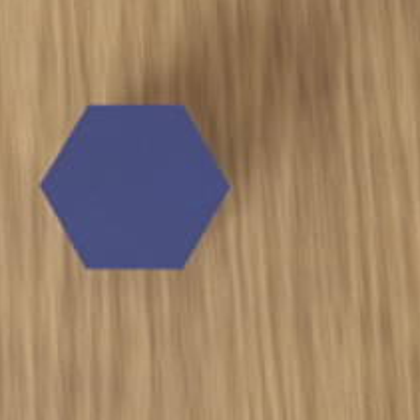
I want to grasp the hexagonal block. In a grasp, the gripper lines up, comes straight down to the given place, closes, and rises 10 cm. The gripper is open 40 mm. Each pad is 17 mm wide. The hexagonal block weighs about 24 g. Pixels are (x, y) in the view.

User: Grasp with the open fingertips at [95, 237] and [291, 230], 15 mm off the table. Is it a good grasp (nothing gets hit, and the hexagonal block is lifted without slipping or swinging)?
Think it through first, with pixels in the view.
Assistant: Way in: a finger hits the hexagonal block at [86, 190].
Answer: No
